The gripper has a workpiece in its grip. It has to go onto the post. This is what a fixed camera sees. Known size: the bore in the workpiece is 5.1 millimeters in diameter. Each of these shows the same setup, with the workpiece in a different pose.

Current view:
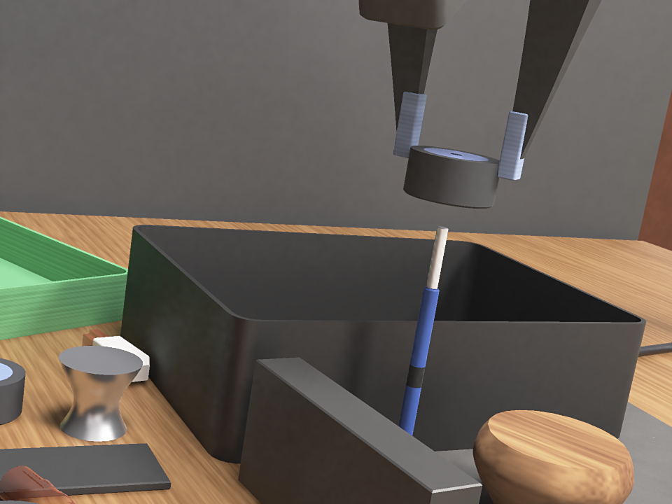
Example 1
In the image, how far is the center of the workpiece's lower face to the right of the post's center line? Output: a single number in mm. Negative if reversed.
0.0
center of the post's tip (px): (442, 227)
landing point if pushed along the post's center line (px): (442, 227)

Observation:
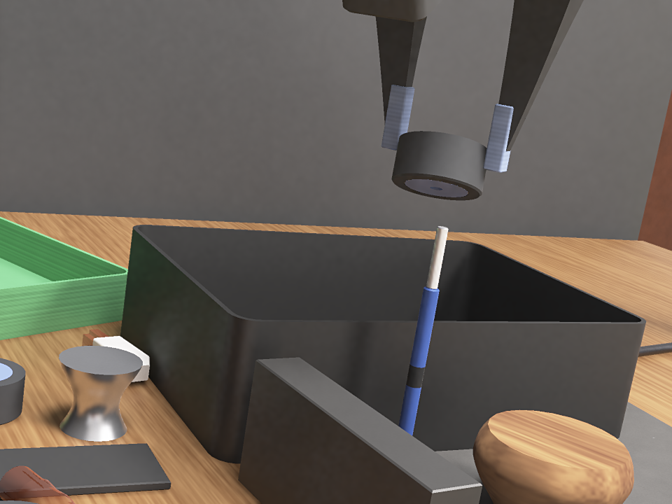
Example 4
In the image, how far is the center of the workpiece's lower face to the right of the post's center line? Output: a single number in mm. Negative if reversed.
-5.6
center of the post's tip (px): (442, 227)
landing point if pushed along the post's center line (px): (429, 224)

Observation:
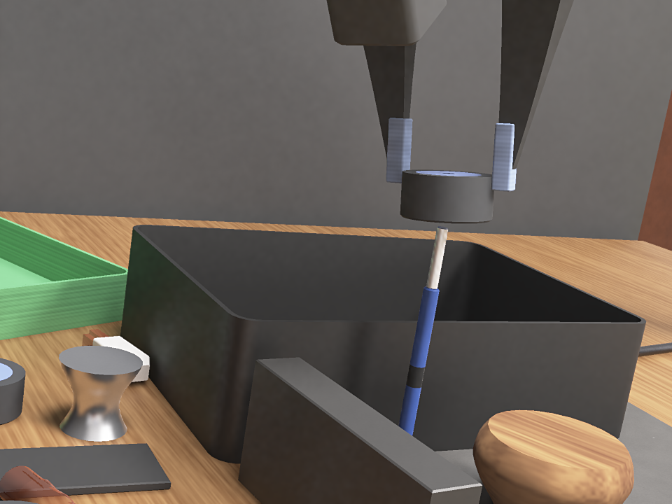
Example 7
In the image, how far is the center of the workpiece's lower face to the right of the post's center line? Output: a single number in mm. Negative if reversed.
0.6
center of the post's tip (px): (442, 227)
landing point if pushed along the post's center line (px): (443, 228)

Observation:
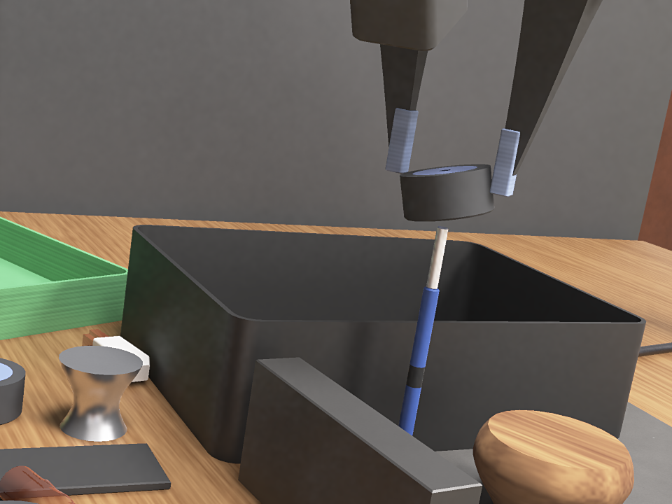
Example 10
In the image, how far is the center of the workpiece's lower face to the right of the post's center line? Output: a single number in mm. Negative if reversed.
1.6
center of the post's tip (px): (442, 227)
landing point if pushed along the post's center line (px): (446, 225)

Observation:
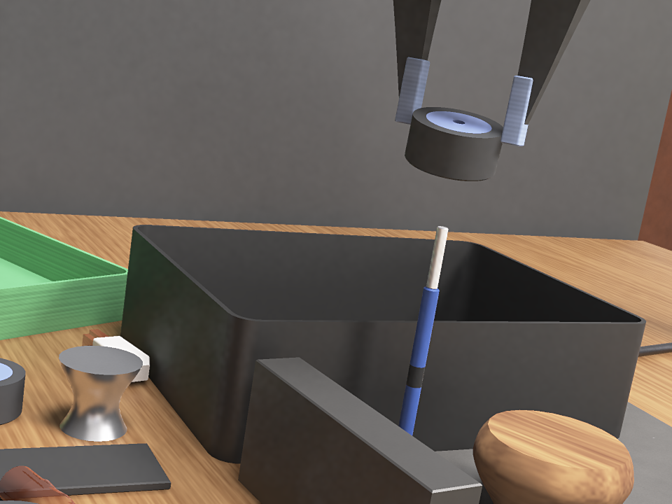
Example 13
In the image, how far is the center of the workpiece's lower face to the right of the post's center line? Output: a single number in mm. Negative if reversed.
-1.9
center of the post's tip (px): (442, 227)
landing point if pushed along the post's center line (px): (438, 226)

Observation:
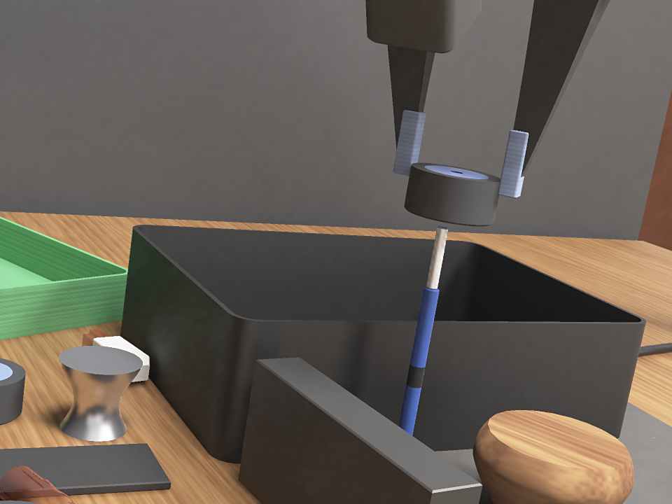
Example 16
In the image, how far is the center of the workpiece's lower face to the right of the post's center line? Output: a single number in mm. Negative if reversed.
1.5
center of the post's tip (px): (442, 227)
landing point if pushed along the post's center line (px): (446, 227)
